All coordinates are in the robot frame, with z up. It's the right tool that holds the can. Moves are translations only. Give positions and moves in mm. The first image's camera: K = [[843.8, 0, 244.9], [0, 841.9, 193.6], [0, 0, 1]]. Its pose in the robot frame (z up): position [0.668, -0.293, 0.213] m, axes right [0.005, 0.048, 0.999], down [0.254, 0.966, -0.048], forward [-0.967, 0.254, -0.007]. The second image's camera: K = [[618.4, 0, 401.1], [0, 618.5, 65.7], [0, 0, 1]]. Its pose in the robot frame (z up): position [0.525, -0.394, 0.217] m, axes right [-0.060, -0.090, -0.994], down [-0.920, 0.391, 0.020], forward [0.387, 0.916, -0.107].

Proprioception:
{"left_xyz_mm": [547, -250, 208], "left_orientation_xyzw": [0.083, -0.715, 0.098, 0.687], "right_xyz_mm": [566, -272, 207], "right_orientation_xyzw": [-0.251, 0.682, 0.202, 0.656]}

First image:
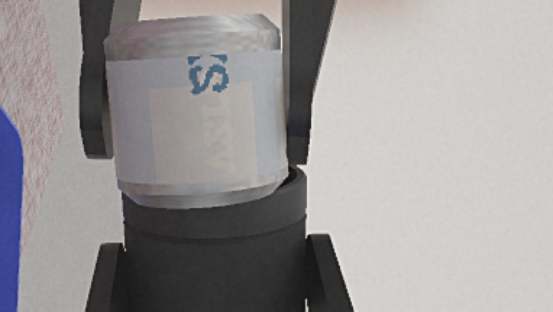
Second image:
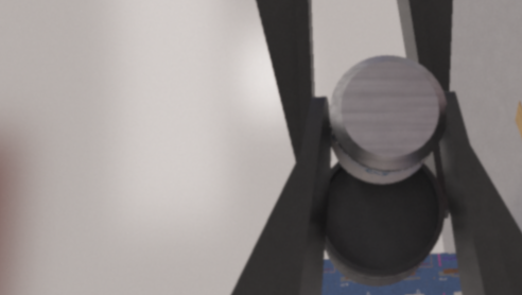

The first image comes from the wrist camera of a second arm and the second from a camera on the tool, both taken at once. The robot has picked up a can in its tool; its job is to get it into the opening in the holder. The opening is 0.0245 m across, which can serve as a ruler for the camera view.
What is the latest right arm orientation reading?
[-0.251, 0.682, 0.202, 0.656]
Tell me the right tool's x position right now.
566 mm
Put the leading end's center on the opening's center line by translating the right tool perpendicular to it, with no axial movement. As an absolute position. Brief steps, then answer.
Now at [566, -272, 207]
Move by [-16, 0, 1]
x: 566 - 16 = 550
y: -272 + 0 = -272
z: 207 + 1 = 208
Final answer: [550, -272, 208]
